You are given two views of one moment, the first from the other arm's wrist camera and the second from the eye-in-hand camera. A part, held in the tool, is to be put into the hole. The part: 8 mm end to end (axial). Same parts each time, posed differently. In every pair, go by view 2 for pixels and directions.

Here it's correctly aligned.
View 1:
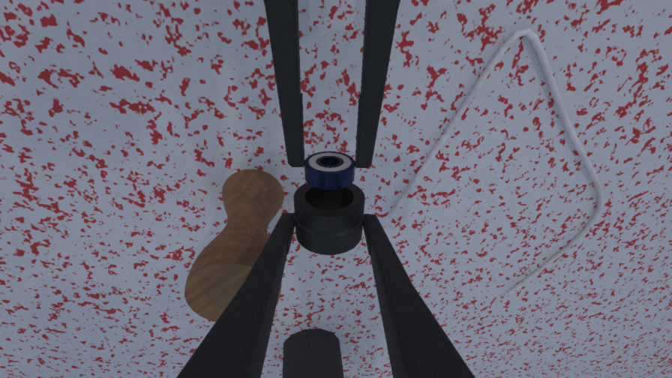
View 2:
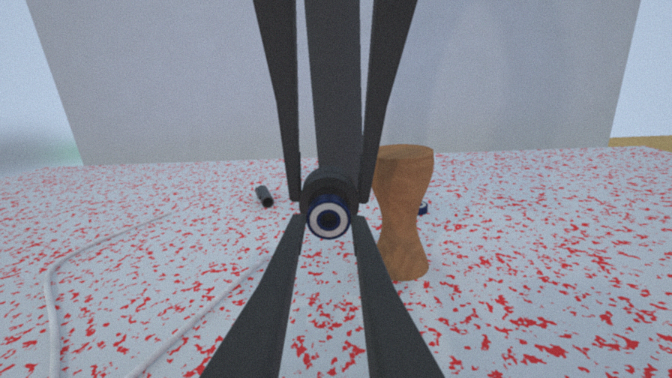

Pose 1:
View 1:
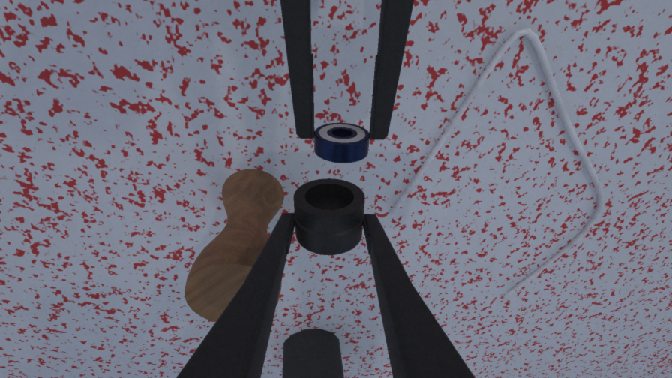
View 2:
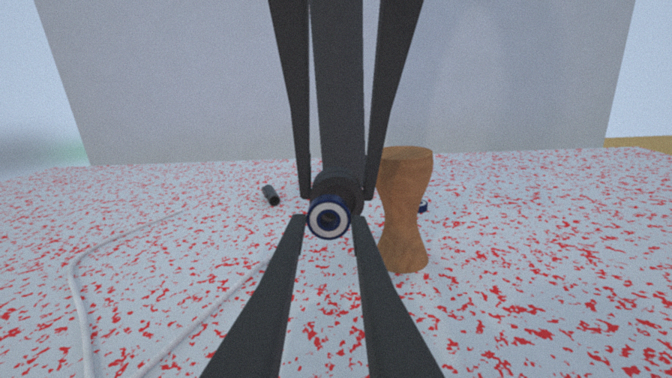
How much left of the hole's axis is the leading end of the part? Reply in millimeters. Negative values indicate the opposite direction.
5

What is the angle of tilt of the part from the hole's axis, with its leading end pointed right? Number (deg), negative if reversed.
1

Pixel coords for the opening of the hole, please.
(337, 202)

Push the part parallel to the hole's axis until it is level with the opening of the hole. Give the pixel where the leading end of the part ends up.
(329, 196)

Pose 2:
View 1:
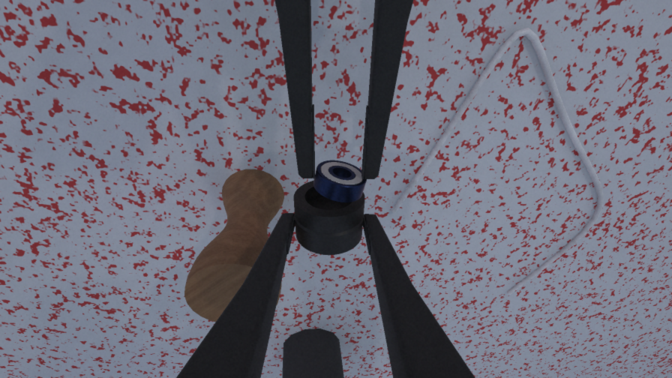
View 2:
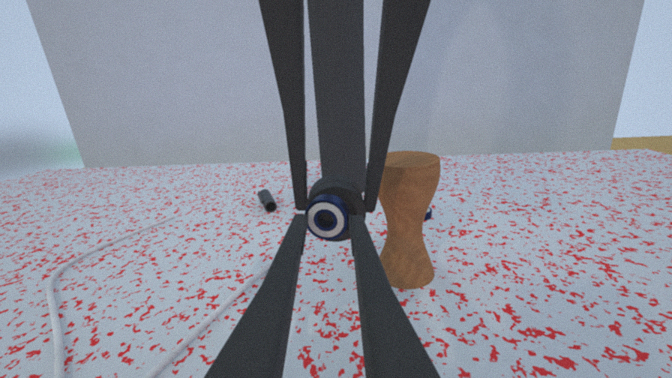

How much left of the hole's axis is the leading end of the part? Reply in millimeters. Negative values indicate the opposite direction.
4

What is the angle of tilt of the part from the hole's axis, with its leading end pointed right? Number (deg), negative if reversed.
12

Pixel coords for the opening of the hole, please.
(335, 215)

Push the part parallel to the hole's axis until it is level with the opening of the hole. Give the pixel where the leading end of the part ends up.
(328, 208)

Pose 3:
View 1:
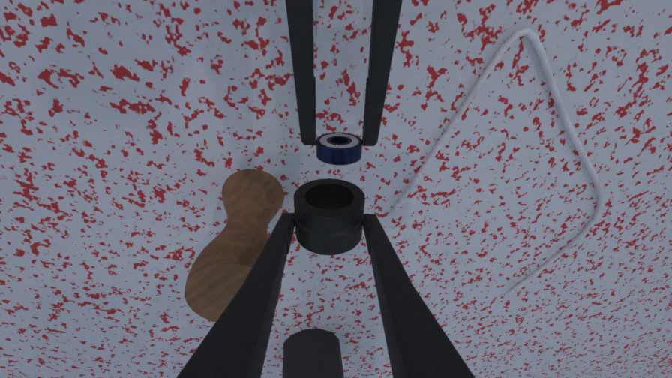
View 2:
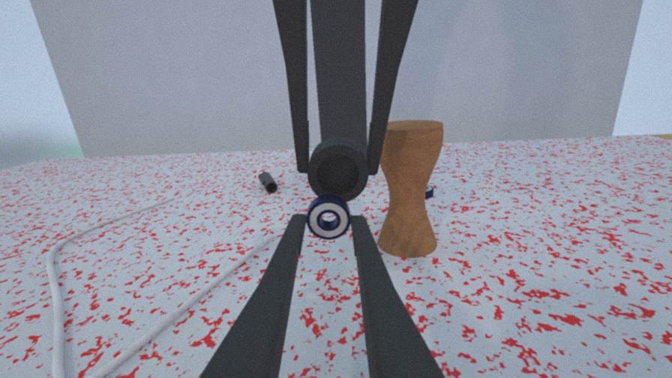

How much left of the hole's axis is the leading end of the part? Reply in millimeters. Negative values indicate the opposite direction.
5

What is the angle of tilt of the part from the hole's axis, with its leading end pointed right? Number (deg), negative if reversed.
0

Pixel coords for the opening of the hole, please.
(338, 175)

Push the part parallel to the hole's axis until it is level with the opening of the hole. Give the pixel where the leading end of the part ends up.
(329, 203)
